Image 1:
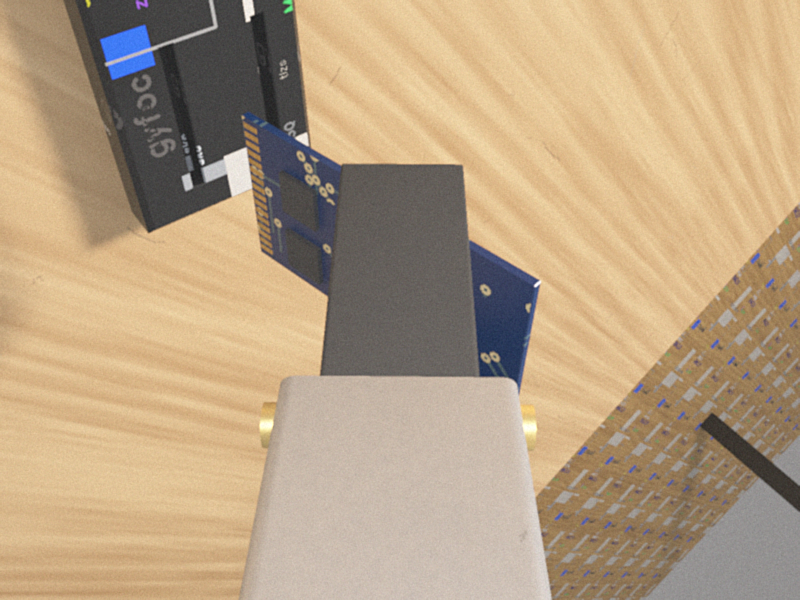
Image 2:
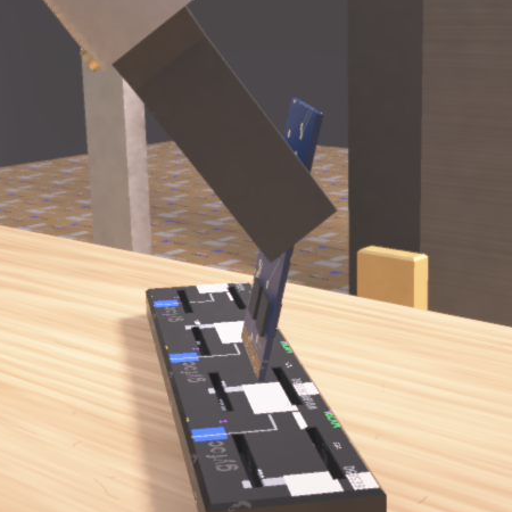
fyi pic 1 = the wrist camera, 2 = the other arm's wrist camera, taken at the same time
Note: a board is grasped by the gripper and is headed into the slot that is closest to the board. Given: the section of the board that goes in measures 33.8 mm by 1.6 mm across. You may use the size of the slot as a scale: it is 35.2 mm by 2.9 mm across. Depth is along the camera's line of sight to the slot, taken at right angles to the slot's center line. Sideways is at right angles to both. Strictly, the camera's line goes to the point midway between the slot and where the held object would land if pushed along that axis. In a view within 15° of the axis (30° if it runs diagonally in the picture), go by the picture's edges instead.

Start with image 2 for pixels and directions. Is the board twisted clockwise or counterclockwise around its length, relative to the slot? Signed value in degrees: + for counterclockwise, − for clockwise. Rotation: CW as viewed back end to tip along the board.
-2
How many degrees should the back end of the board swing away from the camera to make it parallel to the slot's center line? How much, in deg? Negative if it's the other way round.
-1
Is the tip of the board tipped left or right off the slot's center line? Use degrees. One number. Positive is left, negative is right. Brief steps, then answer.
Tip at (251, 358)
50 mm back along its center line: (293, 166)
If it were straight, that would be at (245, 162)
The difference has a component of 47.6 px right
At about 4.13 px/mm, that's 47.6 / 4.13 = 11.5 mm
Its back end leans asin(11.5 / 50) = 13° that way, so its tip points left
Answer: 13
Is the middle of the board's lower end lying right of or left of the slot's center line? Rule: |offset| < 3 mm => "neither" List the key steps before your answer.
Tip at (251, 358), slot at (246, 458)
Gap along the axis ≈ 27.5 mm
Pushed straight in, it lands at (254, 459)
Its miss has a component of 7.7 px right
Scale that way ≈ 3.84 px/mm
Offset = 7.7 / 3.84 = 2.0 mm
Answer: neither
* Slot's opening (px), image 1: (183, 120)
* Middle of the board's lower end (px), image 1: (254, 186)
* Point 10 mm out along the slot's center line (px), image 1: (204, 143)
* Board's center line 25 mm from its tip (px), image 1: (346, 244)
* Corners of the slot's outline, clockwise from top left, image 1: (158, 48), (172, 44), (205, 183), (193, 187)
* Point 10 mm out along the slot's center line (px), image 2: (245, 422)
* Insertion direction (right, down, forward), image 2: [0.02, 0.96, 0.27]
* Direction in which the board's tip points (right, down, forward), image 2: [-0.21, 0.95, 0.25]
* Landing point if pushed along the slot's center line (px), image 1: (192, 120)
